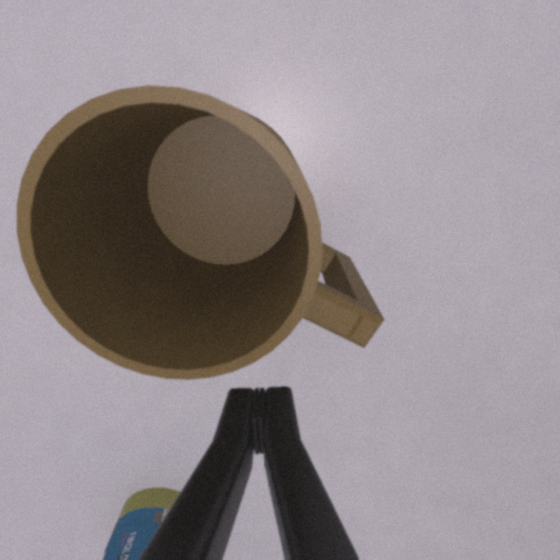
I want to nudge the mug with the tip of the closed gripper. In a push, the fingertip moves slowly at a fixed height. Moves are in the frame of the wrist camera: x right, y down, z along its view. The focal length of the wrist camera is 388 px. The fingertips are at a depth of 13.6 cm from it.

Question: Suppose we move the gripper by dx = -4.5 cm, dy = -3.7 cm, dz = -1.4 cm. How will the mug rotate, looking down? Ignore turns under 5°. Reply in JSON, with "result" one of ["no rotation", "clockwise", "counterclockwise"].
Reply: {"result": "clockwise"}

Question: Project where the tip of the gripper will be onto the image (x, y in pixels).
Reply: (116, 301)

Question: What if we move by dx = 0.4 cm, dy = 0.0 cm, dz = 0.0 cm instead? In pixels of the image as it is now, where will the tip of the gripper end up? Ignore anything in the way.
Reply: (272, 402)
